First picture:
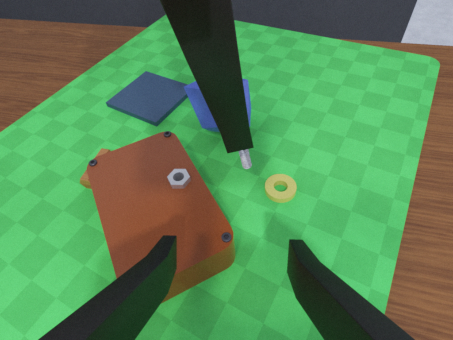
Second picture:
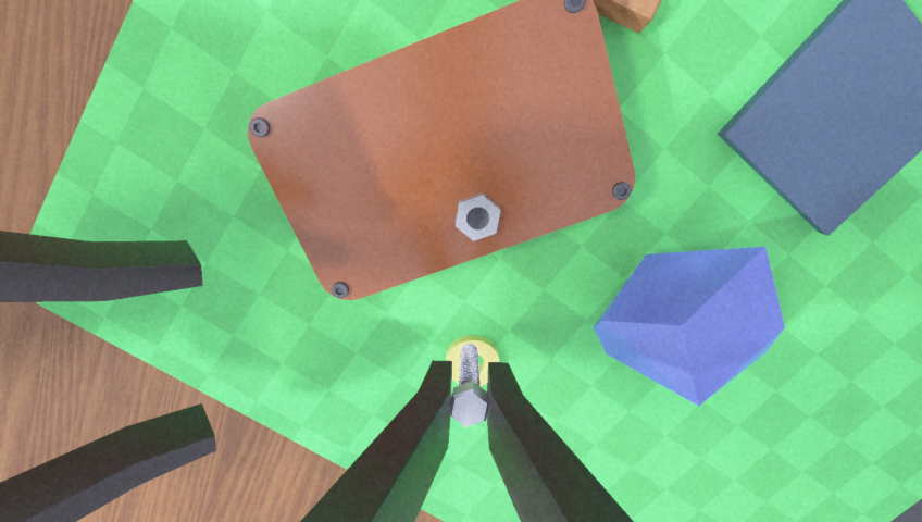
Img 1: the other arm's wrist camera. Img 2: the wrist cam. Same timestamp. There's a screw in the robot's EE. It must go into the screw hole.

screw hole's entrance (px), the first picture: (178, 176)
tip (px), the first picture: (247, 165)
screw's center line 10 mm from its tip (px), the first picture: (244, 155)
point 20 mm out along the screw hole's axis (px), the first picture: (172, 155)
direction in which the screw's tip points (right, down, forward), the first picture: [0.20, 0.59, 0.78]
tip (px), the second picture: (469, 351)
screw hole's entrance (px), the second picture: (477, 218)
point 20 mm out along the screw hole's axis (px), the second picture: (481, 236)
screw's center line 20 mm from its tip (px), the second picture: (469, 378)
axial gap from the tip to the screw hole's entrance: 4.7 mm
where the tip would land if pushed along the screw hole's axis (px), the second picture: (468, 344)
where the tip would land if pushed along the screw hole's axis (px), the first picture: (247, 170)
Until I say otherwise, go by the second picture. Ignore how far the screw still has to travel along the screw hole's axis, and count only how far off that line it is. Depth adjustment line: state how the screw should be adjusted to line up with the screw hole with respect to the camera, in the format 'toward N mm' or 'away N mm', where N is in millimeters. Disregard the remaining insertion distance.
toward 43.5 mm
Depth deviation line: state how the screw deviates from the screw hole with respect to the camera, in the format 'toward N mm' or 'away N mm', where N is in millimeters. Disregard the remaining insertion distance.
away 43.5 mm
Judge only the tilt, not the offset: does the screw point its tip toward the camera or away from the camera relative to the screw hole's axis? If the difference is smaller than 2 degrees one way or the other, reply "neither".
away
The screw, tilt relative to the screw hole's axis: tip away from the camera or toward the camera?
away
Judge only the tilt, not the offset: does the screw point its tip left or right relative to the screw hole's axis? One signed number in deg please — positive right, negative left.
1
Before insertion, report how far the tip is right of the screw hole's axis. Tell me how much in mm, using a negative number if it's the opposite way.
-7.0
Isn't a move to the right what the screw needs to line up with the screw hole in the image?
Yes
